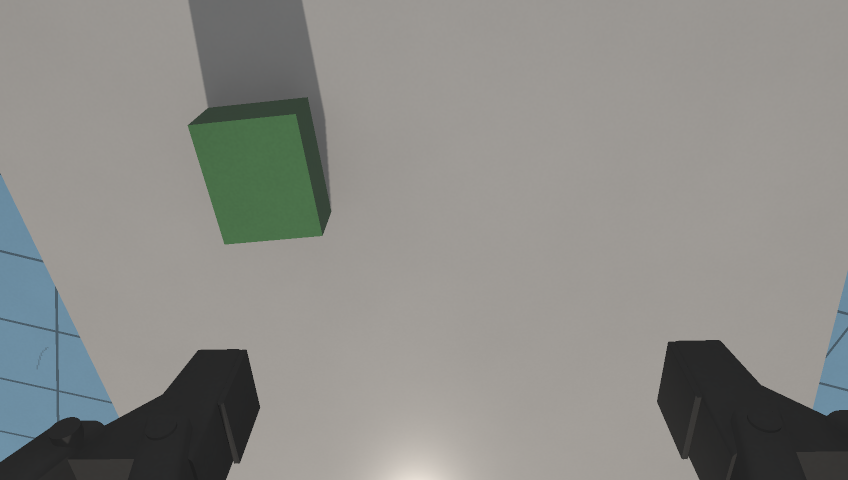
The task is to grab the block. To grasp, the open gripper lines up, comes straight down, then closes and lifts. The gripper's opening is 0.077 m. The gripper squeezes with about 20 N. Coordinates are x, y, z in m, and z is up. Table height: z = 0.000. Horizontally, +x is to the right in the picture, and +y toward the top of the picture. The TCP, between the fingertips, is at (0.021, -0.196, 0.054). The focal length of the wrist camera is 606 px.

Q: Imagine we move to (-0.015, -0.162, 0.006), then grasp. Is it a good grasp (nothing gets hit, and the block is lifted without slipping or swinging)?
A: Yes

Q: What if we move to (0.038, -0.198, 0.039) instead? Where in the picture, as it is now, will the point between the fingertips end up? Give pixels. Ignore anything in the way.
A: (533, 334)

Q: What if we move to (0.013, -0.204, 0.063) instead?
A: (408, 440)
